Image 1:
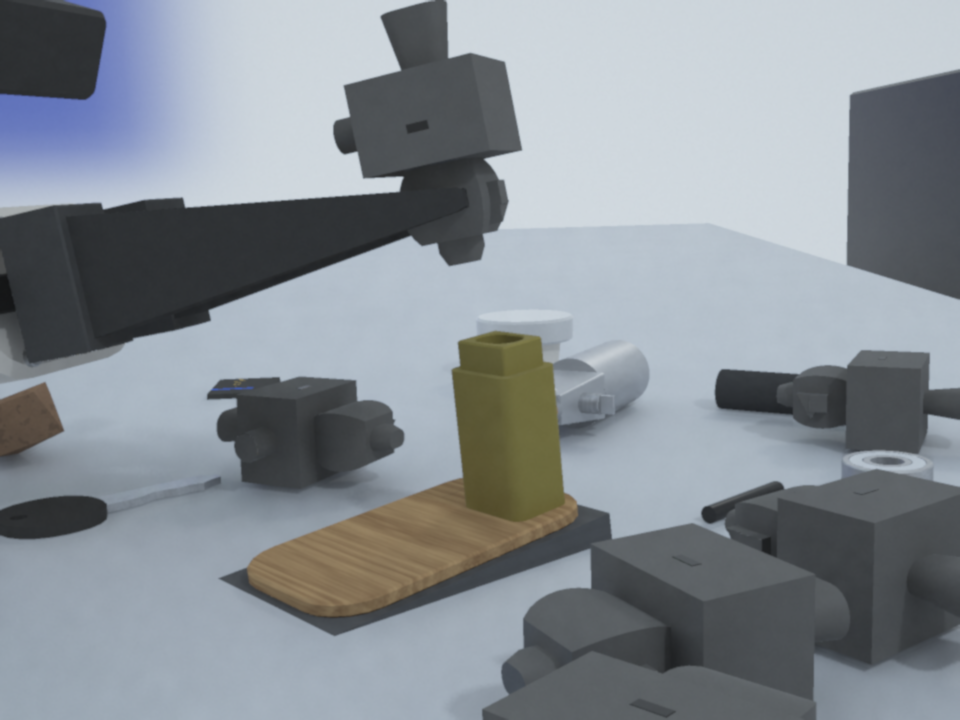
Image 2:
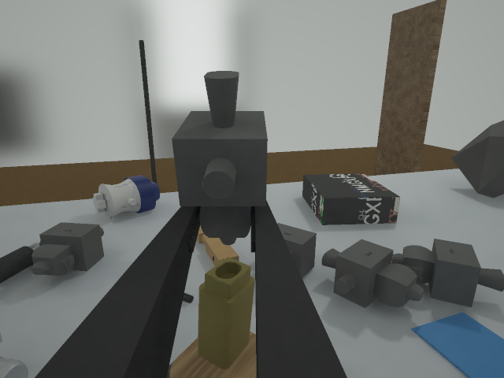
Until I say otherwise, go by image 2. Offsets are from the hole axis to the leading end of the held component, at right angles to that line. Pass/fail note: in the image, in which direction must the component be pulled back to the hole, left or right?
Right
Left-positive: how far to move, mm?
-0.6 mm
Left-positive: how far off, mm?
0.6 mm
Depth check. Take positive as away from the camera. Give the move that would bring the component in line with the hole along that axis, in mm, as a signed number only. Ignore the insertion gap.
+6.1
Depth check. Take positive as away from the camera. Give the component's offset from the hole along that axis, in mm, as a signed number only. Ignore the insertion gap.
-6.1
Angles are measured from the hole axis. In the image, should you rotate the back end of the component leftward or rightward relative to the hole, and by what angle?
Rightward, 5°
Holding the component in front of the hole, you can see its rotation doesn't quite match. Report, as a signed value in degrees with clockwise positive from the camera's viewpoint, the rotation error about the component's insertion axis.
-31 degrees
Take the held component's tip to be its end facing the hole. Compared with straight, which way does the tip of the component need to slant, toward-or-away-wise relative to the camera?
Toward the camera
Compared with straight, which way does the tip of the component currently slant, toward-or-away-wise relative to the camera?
Away from the camera
